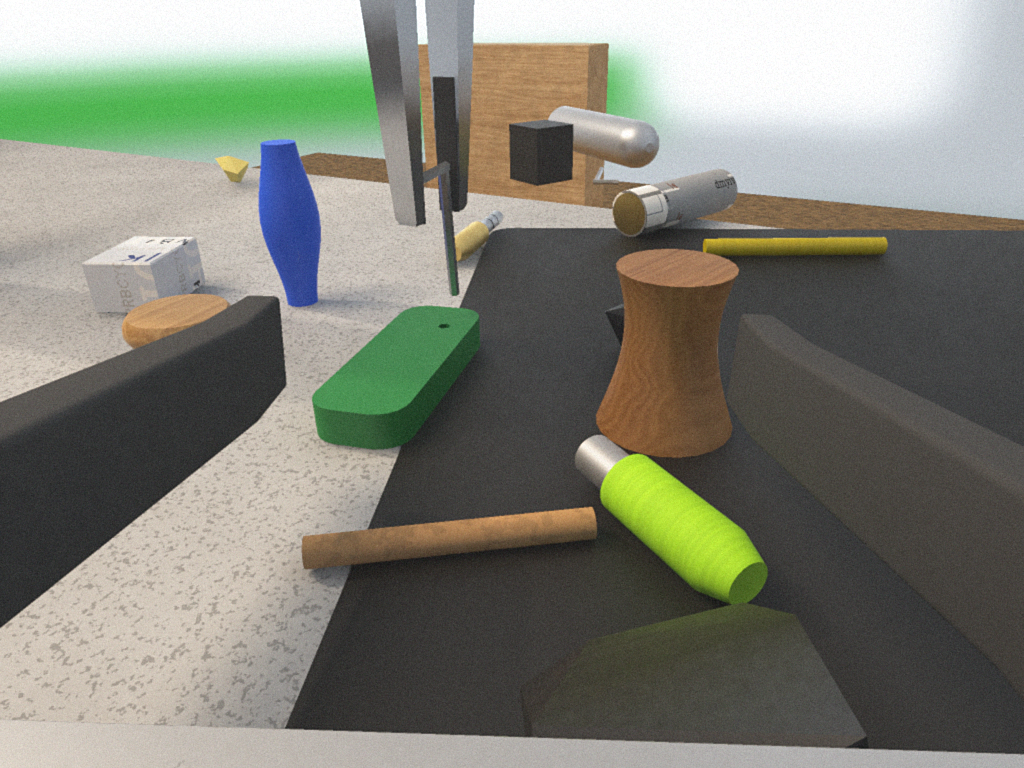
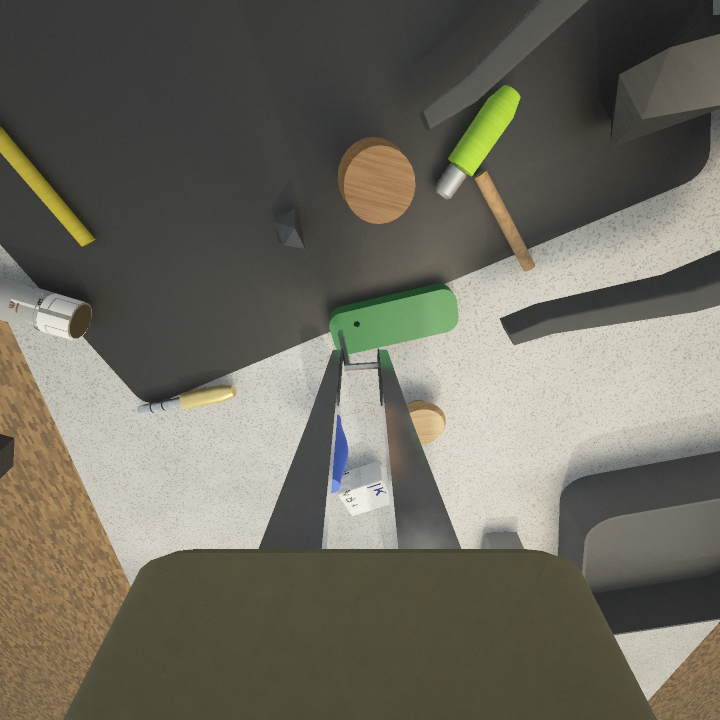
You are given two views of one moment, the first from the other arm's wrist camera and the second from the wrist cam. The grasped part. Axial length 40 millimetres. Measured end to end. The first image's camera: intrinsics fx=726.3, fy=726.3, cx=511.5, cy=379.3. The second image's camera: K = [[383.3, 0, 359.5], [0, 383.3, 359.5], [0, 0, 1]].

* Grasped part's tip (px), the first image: (454, 294)
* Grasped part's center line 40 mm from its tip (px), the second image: (348, 368)
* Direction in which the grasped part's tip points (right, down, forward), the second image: [-0.13, -0.46, 0.88]
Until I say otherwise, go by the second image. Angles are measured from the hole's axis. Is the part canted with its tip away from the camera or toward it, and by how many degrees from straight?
Tip away from the camera, 2°
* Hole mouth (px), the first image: (444, 326)
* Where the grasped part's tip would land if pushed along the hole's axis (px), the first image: (455, 315)
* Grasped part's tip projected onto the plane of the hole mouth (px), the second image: (340, 326)
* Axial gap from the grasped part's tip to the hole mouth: 6.9 mm
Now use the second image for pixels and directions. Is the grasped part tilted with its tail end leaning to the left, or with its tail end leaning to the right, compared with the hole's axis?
Right
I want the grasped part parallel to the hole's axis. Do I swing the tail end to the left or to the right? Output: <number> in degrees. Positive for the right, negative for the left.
-6
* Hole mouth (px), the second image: (356, 324)
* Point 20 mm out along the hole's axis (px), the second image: (357, 340)
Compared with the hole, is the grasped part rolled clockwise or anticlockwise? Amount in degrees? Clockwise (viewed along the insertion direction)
Hard to tell from this view: probably between 28° clockwise and 7° anticlockwise. I'd look again from closer, or from another side.
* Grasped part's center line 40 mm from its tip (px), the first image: (442, 163)
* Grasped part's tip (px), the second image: (340, 332)
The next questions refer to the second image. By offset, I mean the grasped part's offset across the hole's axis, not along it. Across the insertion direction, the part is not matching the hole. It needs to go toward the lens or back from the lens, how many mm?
Toward the lens, 1.6 mm.
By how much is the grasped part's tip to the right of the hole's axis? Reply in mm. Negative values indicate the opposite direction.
-8.8
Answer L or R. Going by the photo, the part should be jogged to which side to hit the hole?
R
